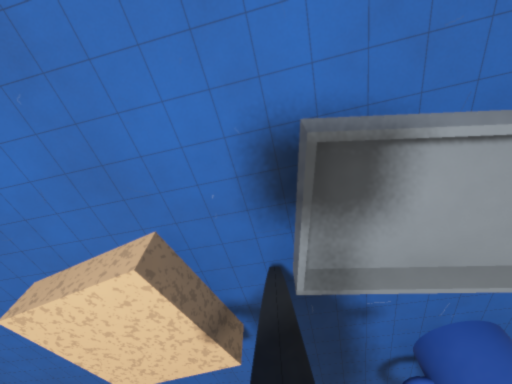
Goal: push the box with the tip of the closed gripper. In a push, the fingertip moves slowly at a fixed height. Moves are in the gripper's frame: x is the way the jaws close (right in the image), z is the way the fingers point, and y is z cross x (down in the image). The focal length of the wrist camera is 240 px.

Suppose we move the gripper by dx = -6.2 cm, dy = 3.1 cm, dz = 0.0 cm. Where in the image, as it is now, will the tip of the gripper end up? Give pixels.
(185, 297)

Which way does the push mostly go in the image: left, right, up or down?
left

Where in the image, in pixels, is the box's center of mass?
(137, 323)

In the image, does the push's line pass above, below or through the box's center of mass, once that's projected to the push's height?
Through it

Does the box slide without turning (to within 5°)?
Yes.

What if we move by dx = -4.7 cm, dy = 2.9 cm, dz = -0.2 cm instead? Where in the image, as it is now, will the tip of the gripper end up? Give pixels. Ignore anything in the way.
(205, 298)

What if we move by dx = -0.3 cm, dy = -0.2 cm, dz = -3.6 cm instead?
(272, 324)

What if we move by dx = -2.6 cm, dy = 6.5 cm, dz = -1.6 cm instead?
(235, 346)
